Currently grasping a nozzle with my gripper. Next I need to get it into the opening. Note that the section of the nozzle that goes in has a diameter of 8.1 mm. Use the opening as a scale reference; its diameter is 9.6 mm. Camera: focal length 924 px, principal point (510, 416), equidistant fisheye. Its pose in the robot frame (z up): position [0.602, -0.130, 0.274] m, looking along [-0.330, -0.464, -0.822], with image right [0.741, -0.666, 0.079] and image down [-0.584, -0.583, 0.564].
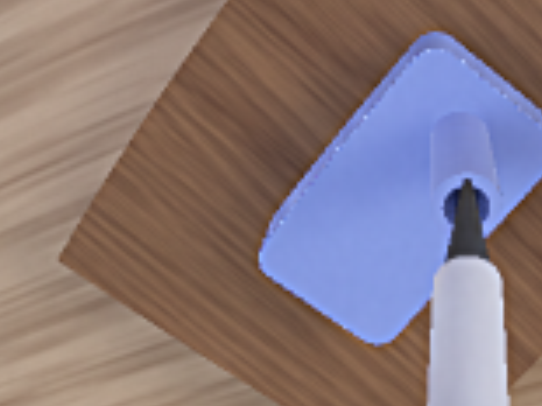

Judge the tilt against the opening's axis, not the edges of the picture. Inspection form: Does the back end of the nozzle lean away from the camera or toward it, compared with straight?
The back end leans 7.7° away from the camera.
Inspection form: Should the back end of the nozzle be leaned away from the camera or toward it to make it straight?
The back end should be leaned 7.7° toward the camera.
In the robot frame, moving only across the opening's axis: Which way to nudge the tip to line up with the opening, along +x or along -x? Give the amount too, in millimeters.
-x, 7.8 mm
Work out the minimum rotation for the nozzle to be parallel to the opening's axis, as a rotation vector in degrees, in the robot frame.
[-4, 7, 0]
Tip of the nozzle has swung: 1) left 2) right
2
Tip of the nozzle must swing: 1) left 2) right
1
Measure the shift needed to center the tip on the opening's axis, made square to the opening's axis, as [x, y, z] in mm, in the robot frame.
[-7.8, -9.1, 0.0]
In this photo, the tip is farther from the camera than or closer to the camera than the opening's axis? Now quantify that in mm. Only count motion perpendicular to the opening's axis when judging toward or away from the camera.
Closer, 12.0 mm
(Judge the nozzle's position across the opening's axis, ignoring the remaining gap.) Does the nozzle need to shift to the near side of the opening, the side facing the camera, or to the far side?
far
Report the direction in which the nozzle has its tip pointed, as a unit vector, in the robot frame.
[0.12, 0.07, -0.99]
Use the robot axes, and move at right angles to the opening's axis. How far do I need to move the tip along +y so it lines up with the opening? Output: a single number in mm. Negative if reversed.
-9.1
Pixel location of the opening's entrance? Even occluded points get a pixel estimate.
(466, 207)
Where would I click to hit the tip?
(467, 181)
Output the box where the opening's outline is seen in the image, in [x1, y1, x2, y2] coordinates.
[443, 185, 489, 229]
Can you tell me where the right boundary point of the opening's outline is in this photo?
(489, 205)
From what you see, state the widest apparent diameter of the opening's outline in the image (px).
47 px
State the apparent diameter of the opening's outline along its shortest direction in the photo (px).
43 px
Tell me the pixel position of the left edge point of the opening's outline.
(443, 210)
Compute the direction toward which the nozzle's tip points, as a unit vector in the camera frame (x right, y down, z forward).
[-0.04, -0.67, 0.74]
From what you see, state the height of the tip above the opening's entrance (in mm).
17.5 mm
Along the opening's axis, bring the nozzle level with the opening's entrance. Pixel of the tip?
(464, 152)
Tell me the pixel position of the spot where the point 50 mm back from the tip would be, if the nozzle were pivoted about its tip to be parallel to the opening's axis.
(481, 309)
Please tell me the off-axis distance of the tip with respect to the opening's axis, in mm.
12.0 mm
